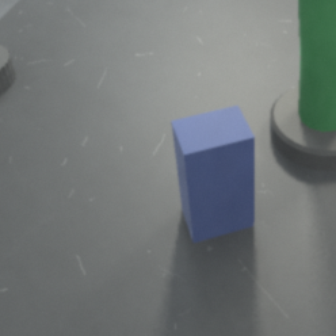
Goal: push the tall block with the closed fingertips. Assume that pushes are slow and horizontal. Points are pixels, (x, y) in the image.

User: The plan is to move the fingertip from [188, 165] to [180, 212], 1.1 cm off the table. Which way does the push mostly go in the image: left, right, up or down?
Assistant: down

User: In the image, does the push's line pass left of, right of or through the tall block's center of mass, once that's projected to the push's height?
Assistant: Left of it

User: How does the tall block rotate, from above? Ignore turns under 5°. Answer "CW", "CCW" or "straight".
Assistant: CCW
